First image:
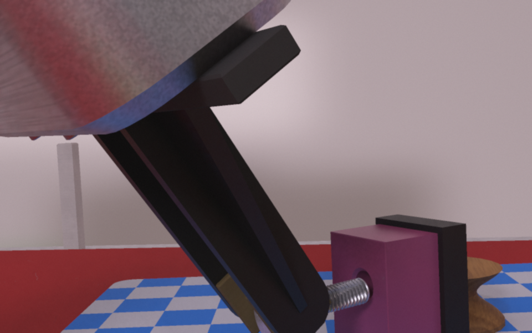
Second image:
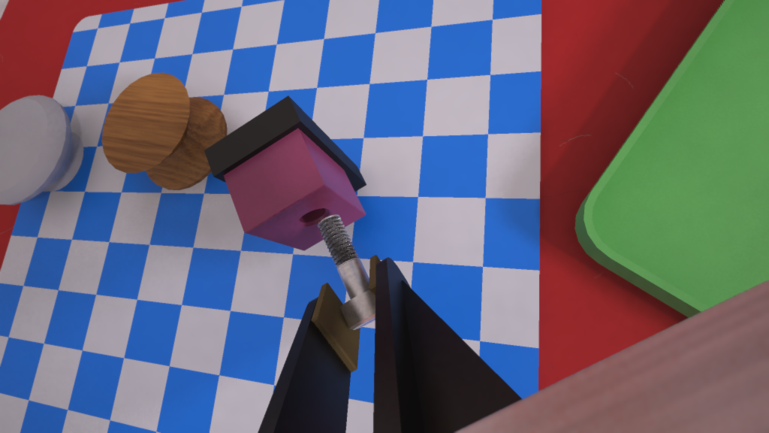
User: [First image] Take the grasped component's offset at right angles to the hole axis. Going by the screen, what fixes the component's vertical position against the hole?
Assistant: Bring it higher
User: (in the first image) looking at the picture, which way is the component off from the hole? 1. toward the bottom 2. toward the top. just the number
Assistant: 1
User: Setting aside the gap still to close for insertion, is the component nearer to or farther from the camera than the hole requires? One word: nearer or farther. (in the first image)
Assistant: nearer
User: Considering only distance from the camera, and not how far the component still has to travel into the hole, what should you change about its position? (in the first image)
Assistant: Move it farther from the camera
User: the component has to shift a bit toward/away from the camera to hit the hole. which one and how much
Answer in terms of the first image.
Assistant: away, 4 mm
